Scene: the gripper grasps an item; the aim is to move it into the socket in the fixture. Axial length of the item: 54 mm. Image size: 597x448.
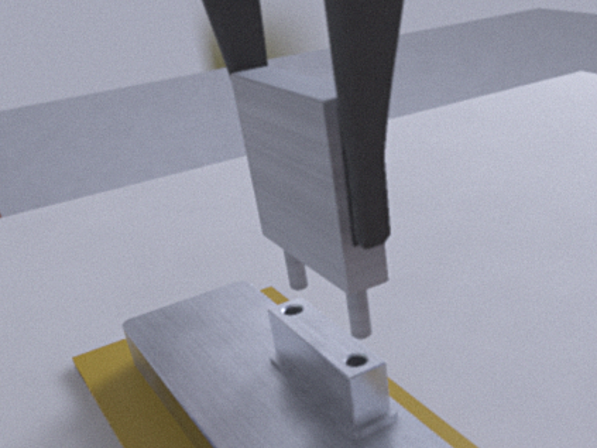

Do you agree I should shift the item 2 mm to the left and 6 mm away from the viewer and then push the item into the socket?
Not yet. Turn the item 2° anticlockwise, as seen from its upper end. Then make that move, and push it straight in.
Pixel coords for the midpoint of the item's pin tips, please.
(328, 309)
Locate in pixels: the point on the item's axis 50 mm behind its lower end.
(295, 102)
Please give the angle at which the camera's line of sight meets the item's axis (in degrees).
62°
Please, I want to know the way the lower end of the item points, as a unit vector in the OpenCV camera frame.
[0.10, 0.83, 0.54]
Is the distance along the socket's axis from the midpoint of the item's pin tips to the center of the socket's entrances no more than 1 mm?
no
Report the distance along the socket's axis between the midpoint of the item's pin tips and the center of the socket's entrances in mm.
10 mm
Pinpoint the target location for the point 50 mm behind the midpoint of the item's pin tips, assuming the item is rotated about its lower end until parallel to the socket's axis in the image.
(301, 103)
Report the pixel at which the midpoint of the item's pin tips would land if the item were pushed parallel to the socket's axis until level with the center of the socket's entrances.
(333, 344)
